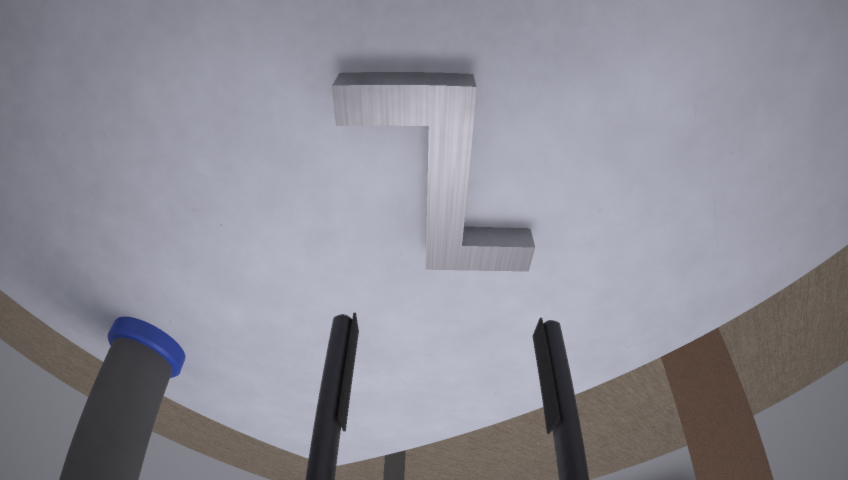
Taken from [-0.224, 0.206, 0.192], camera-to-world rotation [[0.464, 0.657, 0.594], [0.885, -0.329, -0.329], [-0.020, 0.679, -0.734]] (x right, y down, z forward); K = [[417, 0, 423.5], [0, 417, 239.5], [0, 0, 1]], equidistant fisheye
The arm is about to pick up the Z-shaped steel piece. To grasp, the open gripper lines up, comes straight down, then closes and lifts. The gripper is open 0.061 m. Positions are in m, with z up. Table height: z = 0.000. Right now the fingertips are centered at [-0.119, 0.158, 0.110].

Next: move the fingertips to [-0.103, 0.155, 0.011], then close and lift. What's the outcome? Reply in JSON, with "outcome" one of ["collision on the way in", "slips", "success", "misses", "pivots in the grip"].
{"outcome": "success"}

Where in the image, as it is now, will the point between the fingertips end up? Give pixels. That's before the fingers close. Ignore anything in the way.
[452, 190]

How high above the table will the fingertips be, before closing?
0.011 m

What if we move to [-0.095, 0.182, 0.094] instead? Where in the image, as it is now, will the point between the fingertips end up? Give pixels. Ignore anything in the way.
[528, 308]

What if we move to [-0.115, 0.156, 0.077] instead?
[444, 264]
